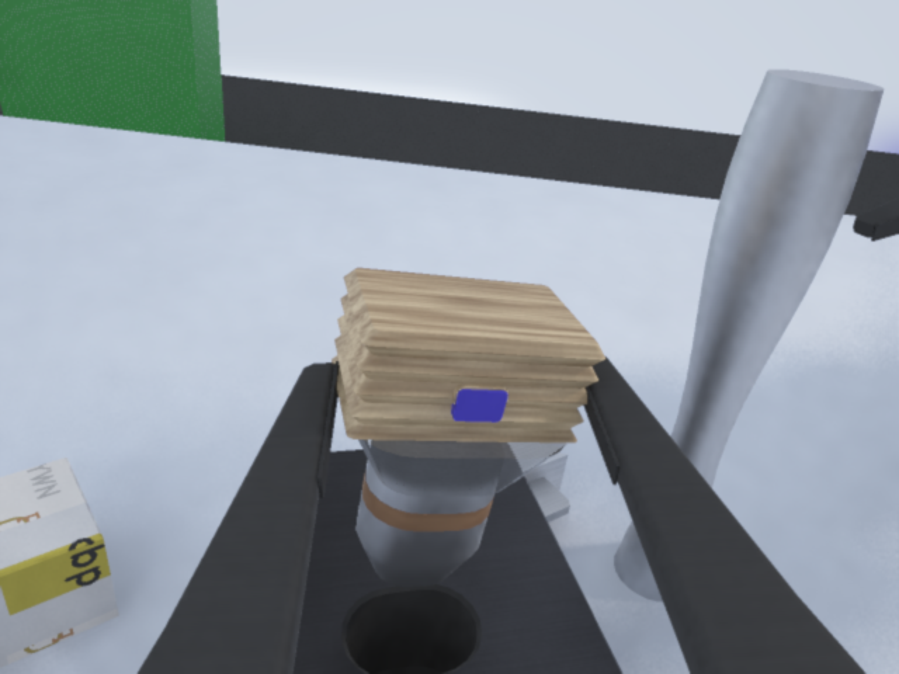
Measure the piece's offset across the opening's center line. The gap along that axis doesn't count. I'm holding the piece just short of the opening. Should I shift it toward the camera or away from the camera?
I should shift it toward the camera.
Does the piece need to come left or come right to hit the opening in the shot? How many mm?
Right, 2 mm
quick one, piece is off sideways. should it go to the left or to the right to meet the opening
to the right
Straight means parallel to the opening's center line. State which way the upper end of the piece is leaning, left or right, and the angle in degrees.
Right, 6 degrees
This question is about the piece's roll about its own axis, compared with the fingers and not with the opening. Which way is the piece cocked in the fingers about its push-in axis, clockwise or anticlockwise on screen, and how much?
anticlockwise, 11°
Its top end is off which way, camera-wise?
Away from the camera.
